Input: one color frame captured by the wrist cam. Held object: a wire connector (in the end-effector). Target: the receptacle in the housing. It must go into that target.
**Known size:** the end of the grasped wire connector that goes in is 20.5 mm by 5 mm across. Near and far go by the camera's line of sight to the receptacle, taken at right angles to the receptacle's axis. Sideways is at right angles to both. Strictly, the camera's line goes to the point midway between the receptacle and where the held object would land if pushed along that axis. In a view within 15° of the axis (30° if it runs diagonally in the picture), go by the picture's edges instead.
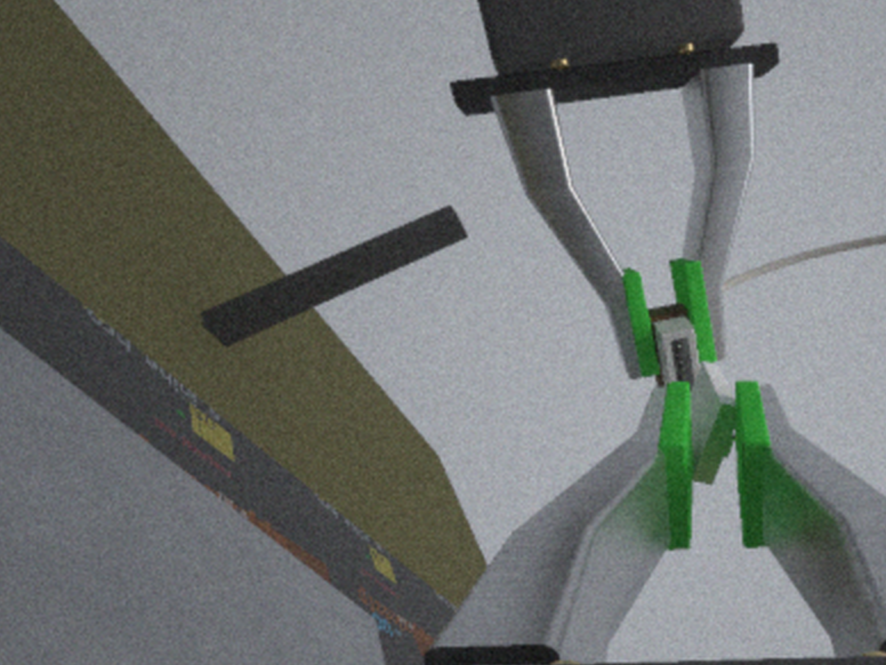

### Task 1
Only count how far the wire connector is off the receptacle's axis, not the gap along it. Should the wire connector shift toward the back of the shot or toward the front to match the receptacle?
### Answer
Toward the front
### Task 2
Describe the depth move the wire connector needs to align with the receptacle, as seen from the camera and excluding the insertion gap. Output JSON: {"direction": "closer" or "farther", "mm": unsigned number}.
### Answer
{"direction": "closer", "mm": 3.3}
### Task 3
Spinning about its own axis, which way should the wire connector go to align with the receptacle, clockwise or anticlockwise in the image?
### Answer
It should go anticlockwise.
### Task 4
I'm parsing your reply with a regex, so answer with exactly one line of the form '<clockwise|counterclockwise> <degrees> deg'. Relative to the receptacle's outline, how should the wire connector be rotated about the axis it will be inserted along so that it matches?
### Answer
counterclockwise 27 deg
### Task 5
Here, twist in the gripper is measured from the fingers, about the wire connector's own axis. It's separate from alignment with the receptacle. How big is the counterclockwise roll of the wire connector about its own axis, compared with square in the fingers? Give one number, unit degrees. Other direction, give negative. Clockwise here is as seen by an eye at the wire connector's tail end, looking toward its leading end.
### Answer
-21
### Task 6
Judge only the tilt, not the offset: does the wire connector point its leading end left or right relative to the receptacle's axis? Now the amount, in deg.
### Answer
right, 5°
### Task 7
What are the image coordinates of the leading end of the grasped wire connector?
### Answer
(698, 395)
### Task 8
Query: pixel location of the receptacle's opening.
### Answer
(684, 371)
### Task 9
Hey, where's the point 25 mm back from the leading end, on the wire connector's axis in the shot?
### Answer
(713, 436)
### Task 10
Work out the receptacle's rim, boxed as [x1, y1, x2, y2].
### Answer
[669, 336, 697, 404]
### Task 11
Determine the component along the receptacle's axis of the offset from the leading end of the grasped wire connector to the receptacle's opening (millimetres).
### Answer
11.7 mm
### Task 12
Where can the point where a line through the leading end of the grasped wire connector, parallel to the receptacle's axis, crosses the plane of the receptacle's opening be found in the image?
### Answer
(689, 379)
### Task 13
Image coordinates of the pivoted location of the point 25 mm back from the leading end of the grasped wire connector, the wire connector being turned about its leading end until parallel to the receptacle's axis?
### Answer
(722, 434)
